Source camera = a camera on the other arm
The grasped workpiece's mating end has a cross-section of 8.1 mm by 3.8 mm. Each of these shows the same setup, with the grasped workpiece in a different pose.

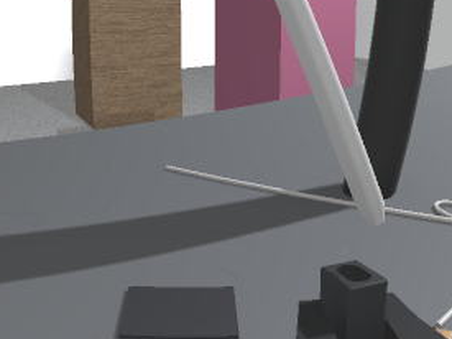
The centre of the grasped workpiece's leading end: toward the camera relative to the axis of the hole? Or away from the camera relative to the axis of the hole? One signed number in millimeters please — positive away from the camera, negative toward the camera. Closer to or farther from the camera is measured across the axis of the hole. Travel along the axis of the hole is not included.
4.1

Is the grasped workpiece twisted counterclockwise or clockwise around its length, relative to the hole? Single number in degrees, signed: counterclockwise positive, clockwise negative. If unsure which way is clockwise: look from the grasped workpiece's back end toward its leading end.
2.9

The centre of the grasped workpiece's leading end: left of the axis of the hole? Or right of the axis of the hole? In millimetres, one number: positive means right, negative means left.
4.3

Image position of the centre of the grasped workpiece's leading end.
(375, 220)

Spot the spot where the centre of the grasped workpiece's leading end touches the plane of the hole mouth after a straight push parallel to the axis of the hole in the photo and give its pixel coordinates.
(374, 265)

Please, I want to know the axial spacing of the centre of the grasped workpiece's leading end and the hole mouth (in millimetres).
10.2 mm

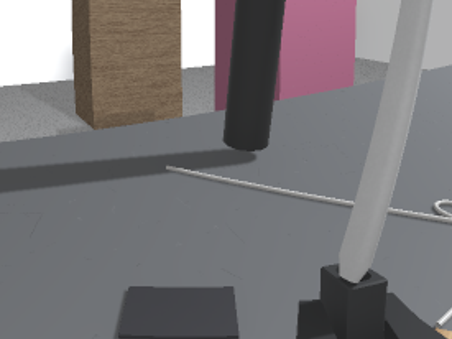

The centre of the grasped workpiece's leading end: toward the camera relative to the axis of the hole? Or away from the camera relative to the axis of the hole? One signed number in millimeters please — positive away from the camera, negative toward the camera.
-4.4

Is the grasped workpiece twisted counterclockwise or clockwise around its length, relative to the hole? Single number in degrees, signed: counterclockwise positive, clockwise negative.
10.4

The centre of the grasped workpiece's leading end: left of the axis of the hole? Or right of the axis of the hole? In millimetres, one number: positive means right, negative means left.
-0.9

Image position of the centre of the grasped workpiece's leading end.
(348, 278)

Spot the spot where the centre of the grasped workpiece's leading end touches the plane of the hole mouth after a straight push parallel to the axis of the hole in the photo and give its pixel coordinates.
(348, 281)

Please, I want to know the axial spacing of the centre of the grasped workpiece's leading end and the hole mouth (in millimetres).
0.6 mm

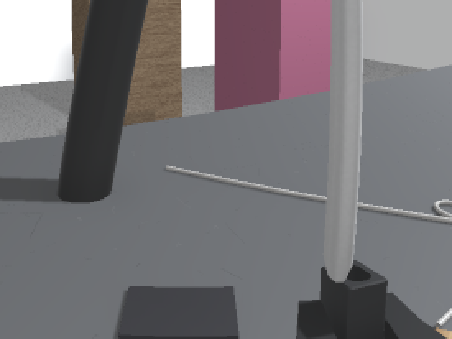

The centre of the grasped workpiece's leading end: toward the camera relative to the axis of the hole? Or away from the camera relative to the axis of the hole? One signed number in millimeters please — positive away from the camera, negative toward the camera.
-7.8

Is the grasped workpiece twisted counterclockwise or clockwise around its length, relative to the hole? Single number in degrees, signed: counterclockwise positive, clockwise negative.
-2.2

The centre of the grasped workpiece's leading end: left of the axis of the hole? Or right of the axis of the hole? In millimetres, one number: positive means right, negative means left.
-3.3

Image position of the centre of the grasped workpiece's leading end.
(336, 277)

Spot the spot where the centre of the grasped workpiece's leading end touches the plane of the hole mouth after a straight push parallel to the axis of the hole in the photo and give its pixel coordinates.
(335, 288)

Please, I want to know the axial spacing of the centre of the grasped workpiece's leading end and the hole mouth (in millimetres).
2.4 mm

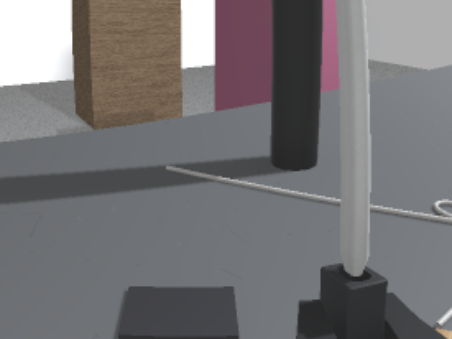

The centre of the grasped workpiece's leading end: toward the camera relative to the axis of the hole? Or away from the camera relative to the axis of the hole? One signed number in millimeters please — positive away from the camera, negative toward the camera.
0.0

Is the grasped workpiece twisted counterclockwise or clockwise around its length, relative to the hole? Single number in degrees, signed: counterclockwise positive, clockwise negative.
0.0

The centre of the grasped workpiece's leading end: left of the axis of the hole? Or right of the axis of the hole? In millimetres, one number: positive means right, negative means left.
0.0

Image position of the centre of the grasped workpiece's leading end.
(353, 272)

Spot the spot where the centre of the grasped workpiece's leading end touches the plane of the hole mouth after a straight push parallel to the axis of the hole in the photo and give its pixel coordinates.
(353, 272)

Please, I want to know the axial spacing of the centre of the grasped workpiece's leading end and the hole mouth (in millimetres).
0.1 mm

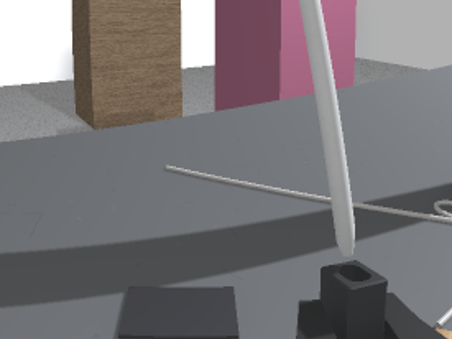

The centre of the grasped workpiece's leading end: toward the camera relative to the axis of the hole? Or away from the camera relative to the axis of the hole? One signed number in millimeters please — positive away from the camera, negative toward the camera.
4.0

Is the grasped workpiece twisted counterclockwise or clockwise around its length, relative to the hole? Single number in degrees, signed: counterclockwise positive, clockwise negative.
-31.1

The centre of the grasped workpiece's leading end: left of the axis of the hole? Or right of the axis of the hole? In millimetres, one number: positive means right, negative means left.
-1.2

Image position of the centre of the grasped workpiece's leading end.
(348, 251)

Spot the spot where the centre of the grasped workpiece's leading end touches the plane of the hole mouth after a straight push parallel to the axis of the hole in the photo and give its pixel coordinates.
(347, 265)

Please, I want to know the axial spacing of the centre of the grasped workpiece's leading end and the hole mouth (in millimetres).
3.3 mm

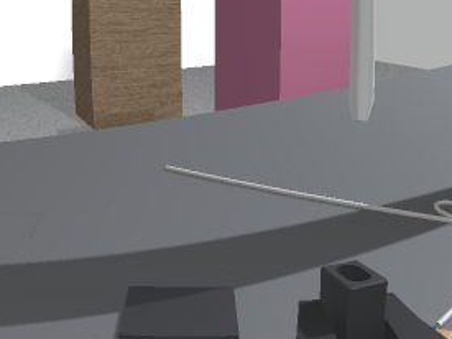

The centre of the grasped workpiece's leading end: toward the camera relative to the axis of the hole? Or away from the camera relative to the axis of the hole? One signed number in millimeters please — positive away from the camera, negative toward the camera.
2.7

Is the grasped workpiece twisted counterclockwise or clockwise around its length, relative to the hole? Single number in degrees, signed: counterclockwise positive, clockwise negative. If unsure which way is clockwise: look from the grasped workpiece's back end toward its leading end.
-11.9

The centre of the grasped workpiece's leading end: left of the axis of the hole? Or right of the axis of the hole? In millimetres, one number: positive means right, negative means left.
1.0

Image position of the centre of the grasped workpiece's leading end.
(359, 120)

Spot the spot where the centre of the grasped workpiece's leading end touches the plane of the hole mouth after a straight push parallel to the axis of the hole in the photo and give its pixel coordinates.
(358, 267)

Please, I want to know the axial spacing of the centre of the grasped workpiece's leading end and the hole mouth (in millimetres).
31.7 mm
